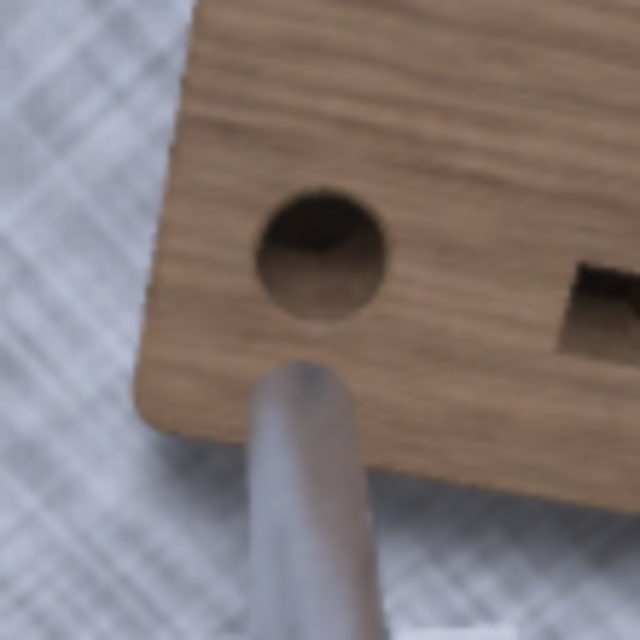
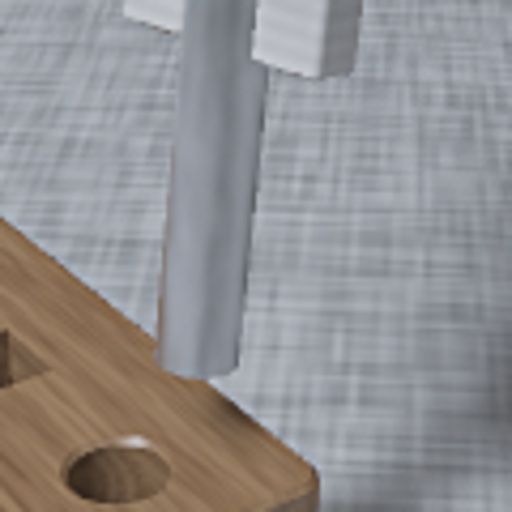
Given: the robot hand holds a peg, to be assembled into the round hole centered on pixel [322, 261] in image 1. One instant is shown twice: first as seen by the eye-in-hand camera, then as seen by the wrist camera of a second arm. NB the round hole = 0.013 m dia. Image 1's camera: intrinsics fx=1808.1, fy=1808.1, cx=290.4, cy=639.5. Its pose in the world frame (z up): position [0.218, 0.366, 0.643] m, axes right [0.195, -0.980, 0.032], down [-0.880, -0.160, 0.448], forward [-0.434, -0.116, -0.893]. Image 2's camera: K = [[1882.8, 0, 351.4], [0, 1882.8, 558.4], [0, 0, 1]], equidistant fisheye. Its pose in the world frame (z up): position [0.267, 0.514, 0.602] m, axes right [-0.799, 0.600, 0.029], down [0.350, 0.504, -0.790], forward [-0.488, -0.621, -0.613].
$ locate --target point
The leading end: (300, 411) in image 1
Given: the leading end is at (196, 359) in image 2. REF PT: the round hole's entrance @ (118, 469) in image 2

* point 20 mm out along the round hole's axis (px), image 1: (333, 321)
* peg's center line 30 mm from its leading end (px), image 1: (316, 584)
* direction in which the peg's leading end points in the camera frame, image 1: [-0.04, -0.57, 0.82]
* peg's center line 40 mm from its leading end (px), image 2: (226, 46)
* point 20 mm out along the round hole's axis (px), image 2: (111, 330)
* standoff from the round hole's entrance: 12.0 mm
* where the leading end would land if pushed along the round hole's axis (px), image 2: (198, 440)
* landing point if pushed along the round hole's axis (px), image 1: (296, 371)
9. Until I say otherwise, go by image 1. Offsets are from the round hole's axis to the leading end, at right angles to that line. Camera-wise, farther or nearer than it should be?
Farther
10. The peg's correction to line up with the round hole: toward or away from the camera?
Toward
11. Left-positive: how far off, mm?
4.2 mm
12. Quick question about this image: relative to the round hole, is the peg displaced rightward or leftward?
It's displaced leftward.
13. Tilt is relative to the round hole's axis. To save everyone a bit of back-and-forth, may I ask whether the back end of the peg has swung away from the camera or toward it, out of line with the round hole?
Away
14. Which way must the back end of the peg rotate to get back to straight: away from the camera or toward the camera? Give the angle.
Toward the camera, 8°
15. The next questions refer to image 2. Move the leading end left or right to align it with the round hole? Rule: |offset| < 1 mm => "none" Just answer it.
left
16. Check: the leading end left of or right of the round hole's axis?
right
